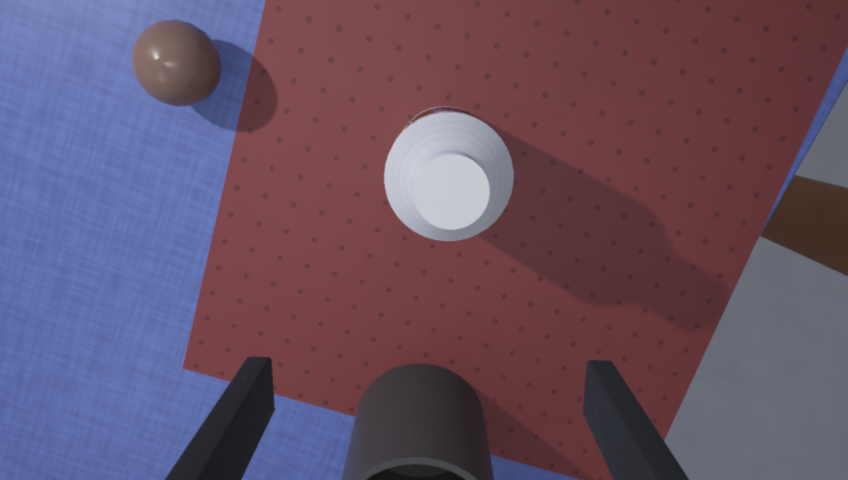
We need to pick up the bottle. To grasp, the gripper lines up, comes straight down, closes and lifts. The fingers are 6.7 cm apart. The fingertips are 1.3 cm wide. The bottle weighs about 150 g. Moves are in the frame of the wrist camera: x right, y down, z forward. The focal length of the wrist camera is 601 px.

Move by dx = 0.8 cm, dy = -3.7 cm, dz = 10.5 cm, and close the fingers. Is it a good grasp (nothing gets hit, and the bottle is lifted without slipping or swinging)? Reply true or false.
false

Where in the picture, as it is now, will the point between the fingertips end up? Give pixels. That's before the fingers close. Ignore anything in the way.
[447, 226]

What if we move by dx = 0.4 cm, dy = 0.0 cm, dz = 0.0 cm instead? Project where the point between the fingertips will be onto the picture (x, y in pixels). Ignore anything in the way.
[447, 383]

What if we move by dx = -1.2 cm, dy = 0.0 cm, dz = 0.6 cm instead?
[377, 377]

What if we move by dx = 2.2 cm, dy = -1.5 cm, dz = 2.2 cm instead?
[515, 302]

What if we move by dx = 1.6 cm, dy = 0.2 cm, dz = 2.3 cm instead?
[490, 370]

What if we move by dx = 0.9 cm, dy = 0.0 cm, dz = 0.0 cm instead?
[471, 383]

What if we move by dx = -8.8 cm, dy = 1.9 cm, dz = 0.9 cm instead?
[51, 458]
